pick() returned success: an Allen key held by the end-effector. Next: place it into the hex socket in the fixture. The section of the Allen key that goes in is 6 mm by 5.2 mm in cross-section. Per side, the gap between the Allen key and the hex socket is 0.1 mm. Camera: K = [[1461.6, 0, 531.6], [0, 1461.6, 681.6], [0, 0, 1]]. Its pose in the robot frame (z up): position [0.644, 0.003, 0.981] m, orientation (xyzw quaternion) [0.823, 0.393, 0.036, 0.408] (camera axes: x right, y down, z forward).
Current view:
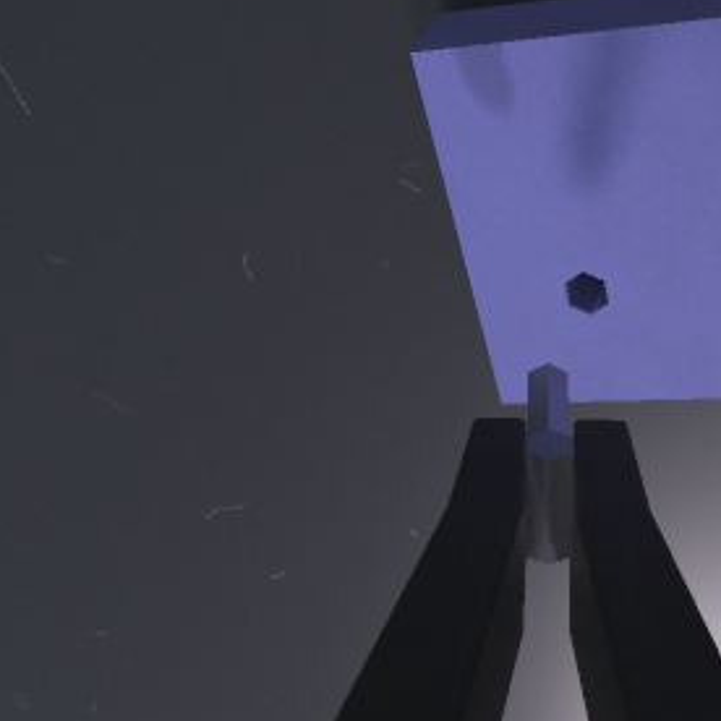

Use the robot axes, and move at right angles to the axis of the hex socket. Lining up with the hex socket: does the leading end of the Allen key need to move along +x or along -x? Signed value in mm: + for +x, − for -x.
-1.9
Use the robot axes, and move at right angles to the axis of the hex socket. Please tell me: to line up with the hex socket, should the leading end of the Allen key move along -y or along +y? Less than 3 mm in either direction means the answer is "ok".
+y
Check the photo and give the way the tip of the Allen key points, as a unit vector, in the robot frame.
[-0.13, -0.23, -0.96]
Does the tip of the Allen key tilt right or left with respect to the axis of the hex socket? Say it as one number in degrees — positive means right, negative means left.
-12
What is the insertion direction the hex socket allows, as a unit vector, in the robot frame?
[0.00, 0.00, -1.00]
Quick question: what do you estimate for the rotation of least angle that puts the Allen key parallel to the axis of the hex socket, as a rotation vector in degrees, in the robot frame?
[13, -8, 0]
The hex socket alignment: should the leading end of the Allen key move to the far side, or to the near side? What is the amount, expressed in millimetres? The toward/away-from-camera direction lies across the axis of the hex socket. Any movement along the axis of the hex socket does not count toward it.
near side, 4.2 mm
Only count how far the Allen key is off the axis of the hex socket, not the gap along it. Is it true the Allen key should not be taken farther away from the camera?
Yes
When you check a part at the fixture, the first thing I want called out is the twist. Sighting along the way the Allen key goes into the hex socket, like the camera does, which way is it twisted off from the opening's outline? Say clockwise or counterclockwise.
clockwise
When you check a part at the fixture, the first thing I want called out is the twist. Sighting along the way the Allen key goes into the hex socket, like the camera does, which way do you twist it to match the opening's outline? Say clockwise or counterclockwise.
counterclockwise
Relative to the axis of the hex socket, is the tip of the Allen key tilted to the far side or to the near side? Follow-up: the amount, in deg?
far side, 9°
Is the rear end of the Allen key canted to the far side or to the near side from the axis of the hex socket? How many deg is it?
near side, 9°
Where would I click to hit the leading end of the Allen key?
(547, 381)
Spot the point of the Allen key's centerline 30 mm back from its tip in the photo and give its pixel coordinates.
(548, 517)
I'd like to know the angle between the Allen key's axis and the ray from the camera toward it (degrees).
31°
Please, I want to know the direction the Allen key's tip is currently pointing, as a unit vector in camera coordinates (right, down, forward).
[0.01, -0.67, 0.74]
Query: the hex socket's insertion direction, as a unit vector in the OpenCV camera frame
[0.26, -0.70, 0.67]
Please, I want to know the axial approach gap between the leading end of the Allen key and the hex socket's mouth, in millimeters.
15.7 mm
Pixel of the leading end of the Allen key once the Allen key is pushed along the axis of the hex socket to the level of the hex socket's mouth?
(576, 317)
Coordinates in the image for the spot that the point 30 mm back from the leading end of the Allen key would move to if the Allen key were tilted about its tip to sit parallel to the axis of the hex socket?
(482, 526)
